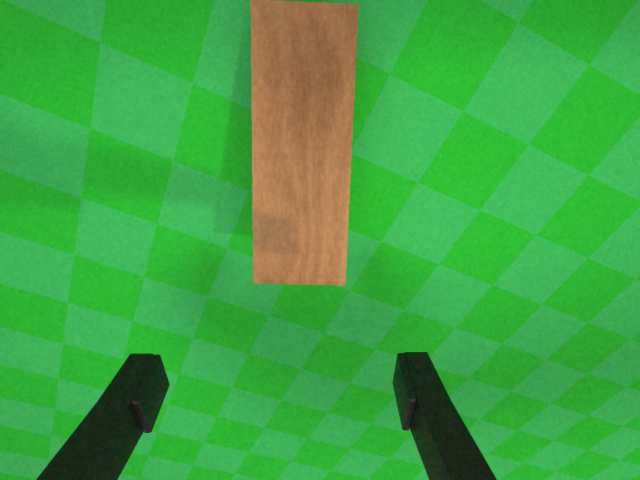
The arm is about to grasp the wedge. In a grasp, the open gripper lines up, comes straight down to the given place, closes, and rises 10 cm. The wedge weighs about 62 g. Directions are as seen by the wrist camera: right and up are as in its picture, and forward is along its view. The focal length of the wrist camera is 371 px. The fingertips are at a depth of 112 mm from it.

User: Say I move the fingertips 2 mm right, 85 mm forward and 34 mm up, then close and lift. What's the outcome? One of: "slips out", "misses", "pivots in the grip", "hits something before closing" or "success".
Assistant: success

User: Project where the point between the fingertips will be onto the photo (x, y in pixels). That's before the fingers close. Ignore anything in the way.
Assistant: (302, 248)

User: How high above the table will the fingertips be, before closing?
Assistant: 10 mm

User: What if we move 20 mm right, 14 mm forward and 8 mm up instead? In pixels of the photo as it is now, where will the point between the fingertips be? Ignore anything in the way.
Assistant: (343, 329)
